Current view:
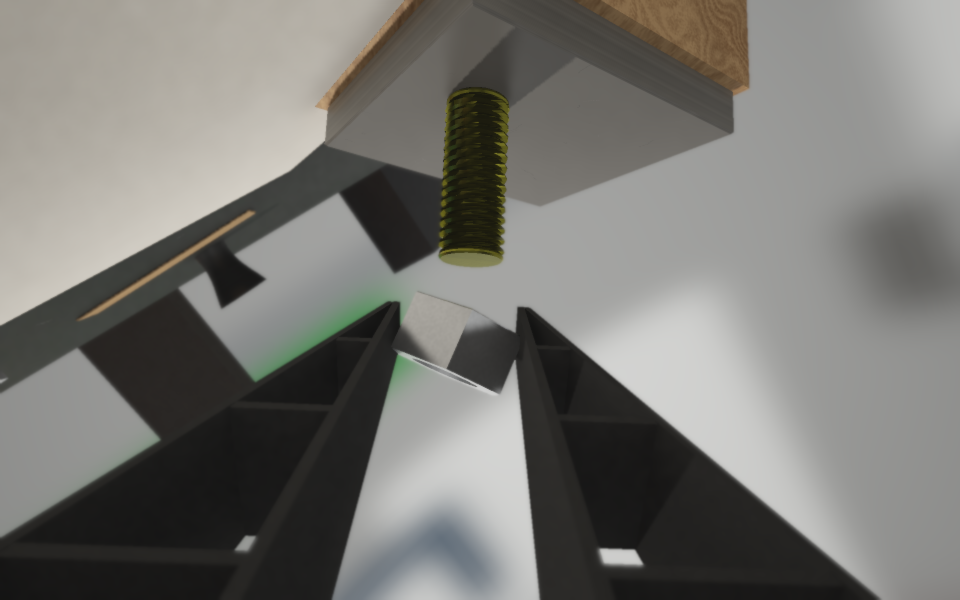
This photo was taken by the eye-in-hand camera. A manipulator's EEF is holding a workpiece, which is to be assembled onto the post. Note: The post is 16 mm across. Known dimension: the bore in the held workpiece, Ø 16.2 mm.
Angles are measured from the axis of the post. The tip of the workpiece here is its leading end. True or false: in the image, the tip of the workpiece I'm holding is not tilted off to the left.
True
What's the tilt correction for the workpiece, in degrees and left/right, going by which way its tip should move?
21° left
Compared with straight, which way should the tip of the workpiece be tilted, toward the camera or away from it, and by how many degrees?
Toward the camera, 2°
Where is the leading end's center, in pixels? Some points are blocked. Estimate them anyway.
(468, 318)
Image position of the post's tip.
(471, 260)
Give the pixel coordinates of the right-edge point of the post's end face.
(501, 261)
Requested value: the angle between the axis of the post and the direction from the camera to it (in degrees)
77°
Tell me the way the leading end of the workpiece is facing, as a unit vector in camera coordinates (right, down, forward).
[0.39, -0.90, 0.18]
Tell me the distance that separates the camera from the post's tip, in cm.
13.5 cm
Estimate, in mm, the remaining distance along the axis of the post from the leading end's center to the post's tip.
13.9 mm
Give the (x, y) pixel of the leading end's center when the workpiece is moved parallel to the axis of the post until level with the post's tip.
(471, 260)
